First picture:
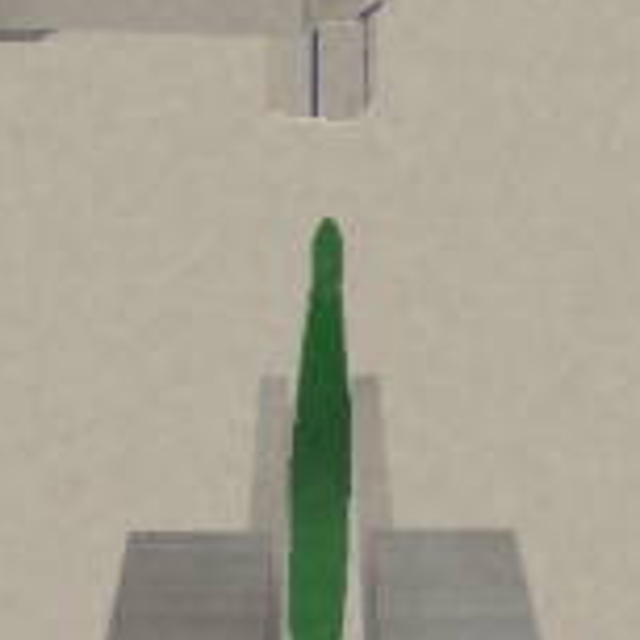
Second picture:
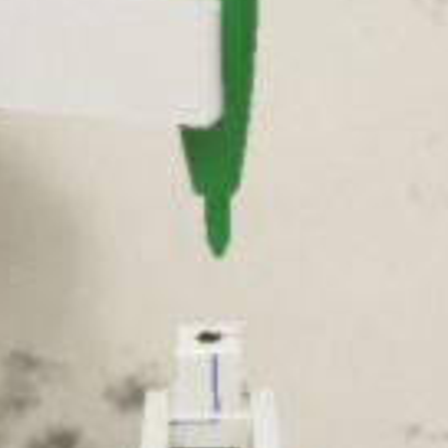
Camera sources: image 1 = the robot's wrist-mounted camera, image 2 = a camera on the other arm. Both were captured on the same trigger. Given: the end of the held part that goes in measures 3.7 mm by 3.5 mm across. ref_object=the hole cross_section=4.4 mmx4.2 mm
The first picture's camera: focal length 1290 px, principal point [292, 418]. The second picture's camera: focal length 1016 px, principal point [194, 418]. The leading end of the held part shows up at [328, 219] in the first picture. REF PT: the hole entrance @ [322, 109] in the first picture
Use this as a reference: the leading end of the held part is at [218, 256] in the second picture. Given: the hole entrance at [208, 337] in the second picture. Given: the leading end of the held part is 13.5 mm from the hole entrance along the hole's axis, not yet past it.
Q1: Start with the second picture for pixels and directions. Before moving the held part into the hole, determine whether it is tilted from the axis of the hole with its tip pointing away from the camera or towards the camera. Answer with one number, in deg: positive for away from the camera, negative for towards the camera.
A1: 1.7
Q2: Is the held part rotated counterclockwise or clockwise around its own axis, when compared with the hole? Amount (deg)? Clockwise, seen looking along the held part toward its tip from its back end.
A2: Unclear from this view: probably between 36.0° clockwise and 3.0° clockwise. A closer look or another angle would help.
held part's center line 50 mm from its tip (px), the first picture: [317, 567]
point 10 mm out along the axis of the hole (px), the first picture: [322, 195]
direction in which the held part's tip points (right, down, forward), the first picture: [0.02, -0.87, -0.49]
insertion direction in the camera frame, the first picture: [-0.02, -0.87, -0.49]
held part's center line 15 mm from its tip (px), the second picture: [215, 157]
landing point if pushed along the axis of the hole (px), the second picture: [219, 336]
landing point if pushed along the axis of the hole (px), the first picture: [327, 105]
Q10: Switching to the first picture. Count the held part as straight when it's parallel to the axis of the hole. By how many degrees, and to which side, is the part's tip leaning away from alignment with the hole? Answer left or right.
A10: 2.0 degrees, right
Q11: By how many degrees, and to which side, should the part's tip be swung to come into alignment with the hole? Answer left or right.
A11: 2.0 degrees, left
